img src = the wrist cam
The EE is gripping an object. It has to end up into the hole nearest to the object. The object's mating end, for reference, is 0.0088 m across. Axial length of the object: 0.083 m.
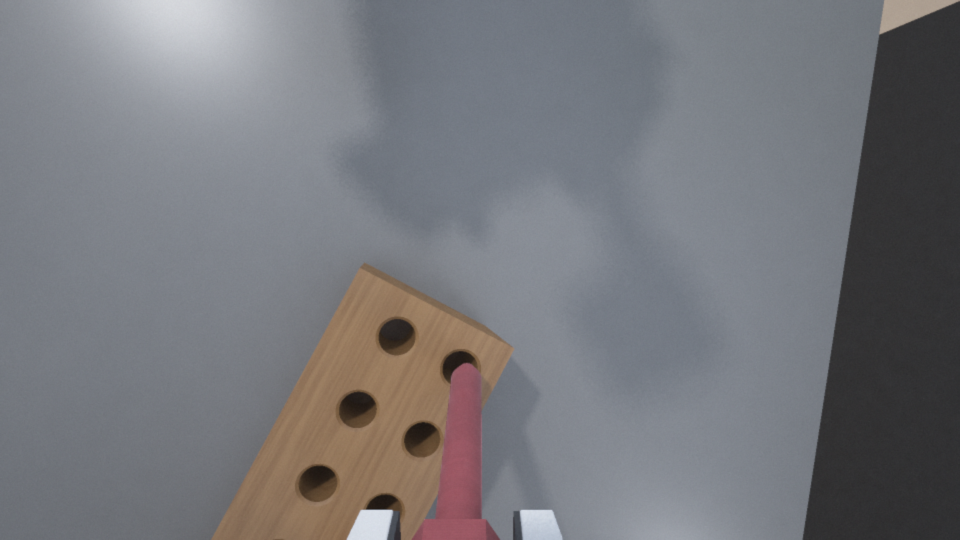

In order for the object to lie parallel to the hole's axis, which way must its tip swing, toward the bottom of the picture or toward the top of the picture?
Down
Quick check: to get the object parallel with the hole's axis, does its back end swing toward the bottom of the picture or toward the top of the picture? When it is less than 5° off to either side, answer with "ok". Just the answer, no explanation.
Up
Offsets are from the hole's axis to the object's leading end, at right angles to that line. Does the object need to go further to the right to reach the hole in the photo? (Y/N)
N
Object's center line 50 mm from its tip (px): [460, 481]
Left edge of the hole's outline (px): [442, 370]
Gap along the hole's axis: 3.5 mm
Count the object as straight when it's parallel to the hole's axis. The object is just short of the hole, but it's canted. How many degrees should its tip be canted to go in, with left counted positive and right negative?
+10°
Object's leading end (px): [466, 370]
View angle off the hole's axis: 16°
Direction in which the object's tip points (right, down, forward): [0.00, -0.28, 0.96]
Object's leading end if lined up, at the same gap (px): [462, 372]
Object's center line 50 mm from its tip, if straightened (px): [505, 427]
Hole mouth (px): [460, 369]
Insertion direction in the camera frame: [-0.19, -0.05, 0.98]
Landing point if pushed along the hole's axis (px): [465, 368]
